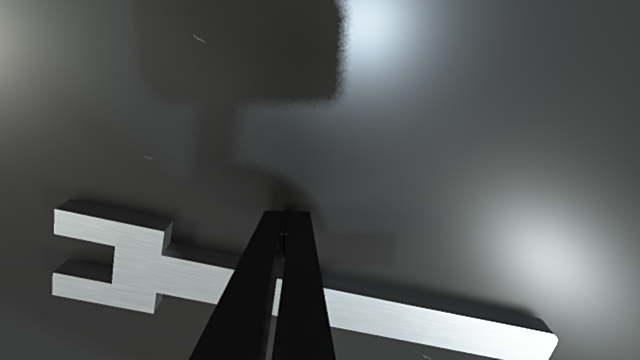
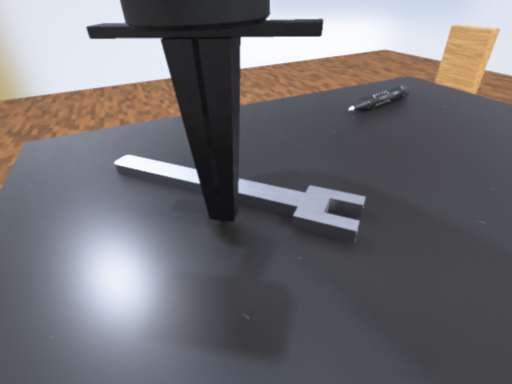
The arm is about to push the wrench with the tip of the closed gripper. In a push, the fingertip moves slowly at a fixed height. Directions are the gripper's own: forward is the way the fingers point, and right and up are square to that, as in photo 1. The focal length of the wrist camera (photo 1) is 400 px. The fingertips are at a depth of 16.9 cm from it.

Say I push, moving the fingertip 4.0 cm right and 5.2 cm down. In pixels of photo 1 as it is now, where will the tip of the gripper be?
[373, 323]

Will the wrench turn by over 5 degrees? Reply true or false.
true

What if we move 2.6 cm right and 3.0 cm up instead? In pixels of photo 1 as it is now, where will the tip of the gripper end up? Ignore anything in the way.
[354, 155]
